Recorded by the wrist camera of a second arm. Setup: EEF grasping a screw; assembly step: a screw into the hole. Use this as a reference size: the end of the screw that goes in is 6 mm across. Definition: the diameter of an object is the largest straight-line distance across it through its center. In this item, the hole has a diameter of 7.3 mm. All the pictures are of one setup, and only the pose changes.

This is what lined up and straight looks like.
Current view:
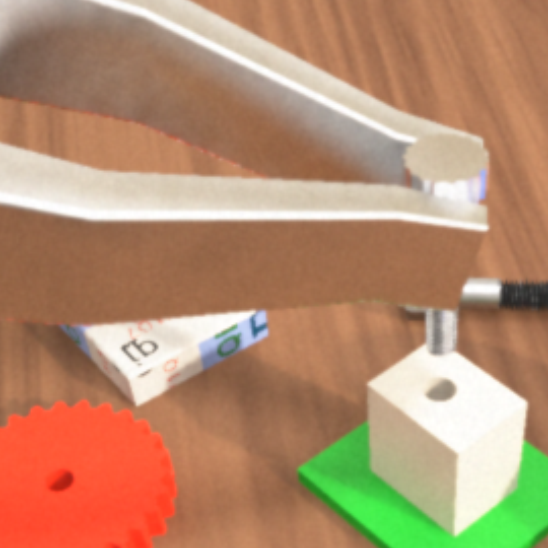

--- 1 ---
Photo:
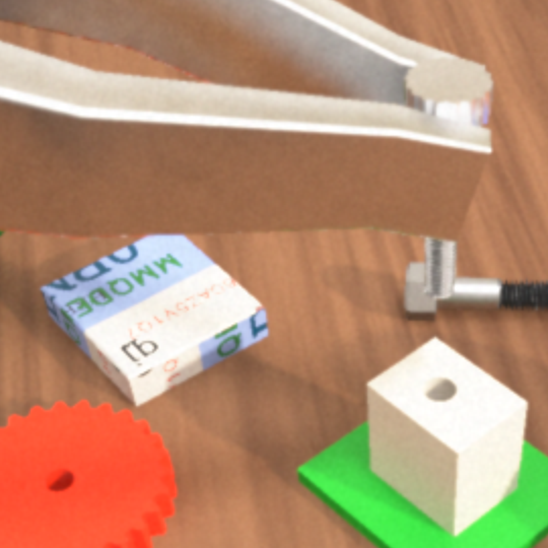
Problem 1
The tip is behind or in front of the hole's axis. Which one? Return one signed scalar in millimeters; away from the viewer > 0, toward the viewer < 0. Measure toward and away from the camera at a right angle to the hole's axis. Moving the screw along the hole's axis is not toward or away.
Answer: 5.4

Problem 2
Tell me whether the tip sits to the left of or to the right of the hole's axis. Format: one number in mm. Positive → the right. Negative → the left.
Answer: -0.7

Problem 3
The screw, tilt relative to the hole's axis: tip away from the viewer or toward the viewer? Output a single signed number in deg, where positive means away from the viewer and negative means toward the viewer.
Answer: -1.3

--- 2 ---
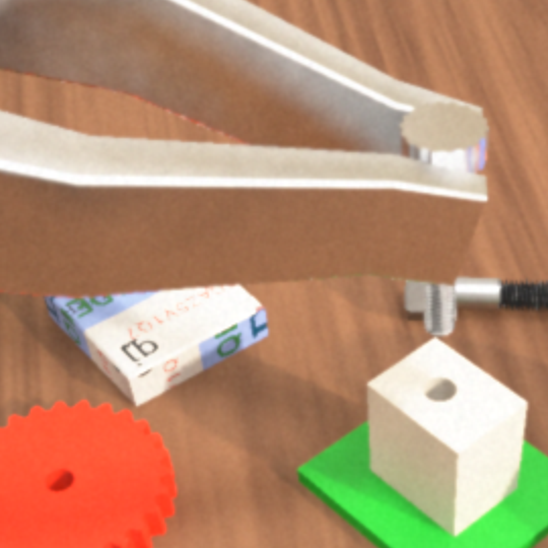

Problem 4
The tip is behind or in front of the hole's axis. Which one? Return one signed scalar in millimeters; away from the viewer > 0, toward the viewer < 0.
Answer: -0.4

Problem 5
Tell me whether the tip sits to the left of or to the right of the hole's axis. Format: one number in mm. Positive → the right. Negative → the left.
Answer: -0.4

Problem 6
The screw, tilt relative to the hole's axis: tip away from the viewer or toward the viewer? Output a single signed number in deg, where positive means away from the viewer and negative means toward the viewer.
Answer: 0.1

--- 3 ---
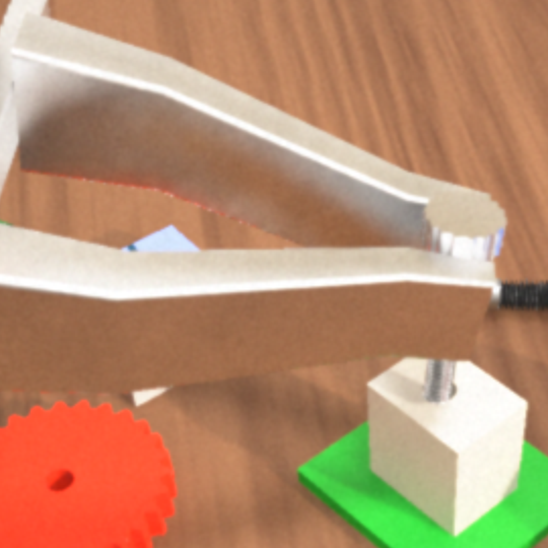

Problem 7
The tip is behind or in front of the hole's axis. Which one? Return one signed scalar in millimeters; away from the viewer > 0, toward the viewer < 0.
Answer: -3.7

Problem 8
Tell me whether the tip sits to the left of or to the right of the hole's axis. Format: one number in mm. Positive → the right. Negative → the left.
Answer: -0.6

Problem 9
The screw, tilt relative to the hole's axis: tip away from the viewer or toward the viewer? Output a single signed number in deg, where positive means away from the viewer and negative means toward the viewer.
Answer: -2.8

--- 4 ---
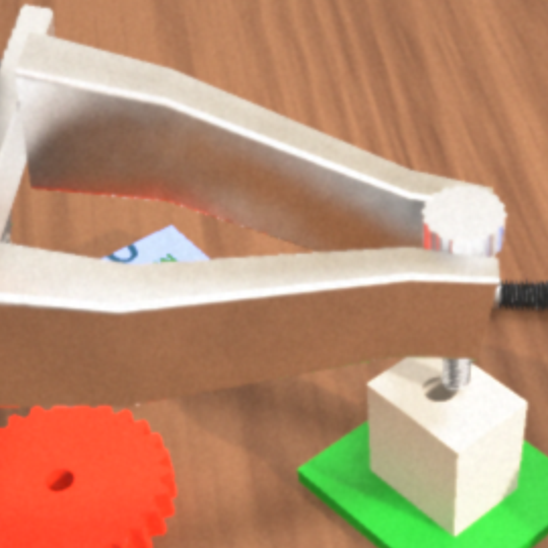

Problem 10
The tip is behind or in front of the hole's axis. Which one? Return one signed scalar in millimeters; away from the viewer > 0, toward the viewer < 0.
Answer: 0.3

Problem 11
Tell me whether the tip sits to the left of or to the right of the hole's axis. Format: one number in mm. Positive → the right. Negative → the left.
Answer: 3.3

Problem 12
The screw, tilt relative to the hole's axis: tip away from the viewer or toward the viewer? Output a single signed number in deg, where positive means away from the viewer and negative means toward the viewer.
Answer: 3.5

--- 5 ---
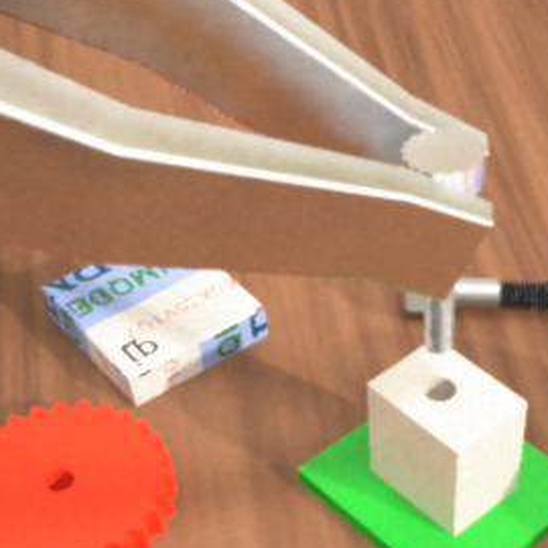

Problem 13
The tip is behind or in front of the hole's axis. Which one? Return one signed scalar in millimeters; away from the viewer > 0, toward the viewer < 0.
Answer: 2.1

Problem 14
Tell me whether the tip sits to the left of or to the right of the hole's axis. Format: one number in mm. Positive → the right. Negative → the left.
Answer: -0.4

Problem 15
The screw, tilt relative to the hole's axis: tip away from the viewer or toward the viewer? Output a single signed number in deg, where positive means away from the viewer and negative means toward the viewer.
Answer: -2.7
